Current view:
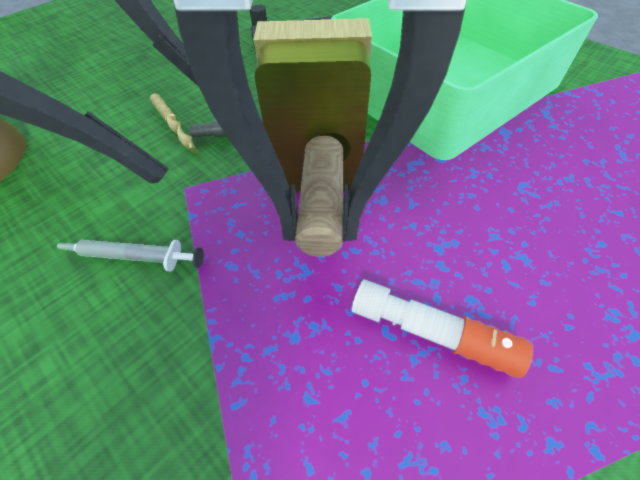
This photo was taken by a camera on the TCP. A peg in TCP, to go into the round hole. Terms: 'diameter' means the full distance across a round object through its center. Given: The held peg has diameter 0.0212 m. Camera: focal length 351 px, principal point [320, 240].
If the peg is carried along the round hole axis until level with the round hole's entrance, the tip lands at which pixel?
[324, 146]

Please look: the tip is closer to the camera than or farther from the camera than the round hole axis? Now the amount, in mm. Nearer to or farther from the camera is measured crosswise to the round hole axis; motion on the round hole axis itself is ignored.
Closer, 2.2 mm

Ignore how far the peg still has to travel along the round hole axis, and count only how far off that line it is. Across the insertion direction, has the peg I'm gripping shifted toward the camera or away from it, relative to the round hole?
It has shifted toward the camera.

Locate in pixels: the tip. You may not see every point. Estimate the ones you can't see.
[324, 149]

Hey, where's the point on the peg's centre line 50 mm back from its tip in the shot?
[320, 217]

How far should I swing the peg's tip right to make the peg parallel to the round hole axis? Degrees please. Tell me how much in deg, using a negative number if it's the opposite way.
-2

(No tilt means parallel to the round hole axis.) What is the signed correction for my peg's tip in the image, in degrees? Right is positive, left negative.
-2°

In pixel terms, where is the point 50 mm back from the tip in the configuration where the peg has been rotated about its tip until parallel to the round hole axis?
[324, 219]

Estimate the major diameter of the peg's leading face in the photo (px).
31 px

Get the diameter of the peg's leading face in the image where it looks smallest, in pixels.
25 px

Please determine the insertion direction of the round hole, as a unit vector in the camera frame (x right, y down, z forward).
[0.00, -0.82, 0.58]

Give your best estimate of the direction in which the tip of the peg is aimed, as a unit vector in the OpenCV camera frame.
[0.04, -0.80, 0.60]

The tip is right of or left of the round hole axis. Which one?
Left

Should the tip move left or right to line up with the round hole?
Right

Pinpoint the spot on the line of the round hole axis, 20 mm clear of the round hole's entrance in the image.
[331, 174]

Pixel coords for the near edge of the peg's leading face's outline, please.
[323, 136]

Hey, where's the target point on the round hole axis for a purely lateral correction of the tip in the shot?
[330, 152]

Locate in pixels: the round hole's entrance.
[330, 149]

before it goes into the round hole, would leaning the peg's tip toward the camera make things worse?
no

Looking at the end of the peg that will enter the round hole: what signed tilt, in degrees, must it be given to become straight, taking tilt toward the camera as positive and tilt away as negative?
2°

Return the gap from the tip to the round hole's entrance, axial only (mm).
2.5 mm
